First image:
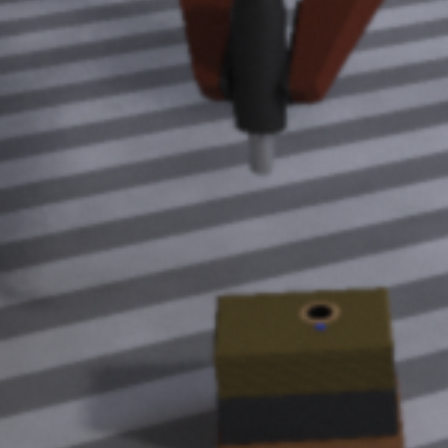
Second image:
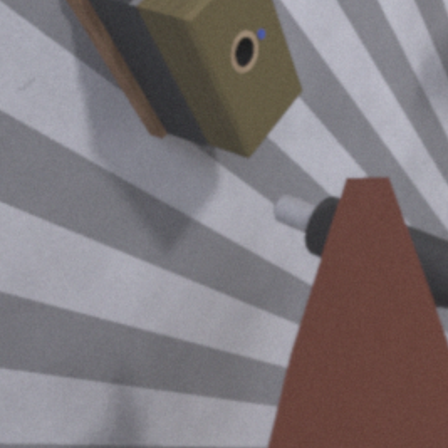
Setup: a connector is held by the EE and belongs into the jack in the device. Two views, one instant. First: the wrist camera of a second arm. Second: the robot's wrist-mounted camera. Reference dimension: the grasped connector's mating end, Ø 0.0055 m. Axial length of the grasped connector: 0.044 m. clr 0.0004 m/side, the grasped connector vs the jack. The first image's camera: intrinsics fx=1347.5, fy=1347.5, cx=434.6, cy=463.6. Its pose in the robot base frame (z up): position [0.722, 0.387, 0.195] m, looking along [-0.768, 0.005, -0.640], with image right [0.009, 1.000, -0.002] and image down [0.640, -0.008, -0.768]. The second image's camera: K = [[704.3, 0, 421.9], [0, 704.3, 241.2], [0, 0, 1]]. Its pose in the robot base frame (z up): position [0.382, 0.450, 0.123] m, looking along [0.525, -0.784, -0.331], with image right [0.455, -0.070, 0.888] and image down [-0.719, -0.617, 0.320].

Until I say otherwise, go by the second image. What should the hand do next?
Tilt the connector's rear end 5° farther from the camera, pivoting on its tip. Move the connector 27 mm up in the image and 5 mm farther from the camera. Then slide it straight in.
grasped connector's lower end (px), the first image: (261, 172)
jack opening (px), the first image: (319, 312)
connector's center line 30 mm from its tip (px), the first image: (259, 39)
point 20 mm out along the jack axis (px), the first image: (314, 233)
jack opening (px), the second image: (244, 51)
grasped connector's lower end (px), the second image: (280, 207)
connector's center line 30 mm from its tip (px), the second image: (410, 261)
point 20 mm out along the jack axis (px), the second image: (326, 75)
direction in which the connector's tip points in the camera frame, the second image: [-0.84, -0.34, 0.42]
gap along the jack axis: 22 mm
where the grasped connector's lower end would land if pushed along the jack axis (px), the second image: (192, 174)
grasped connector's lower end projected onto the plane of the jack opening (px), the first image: (269, 256)
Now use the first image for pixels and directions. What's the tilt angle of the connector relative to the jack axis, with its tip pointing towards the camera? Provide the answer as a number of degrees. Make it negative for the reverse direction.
+4
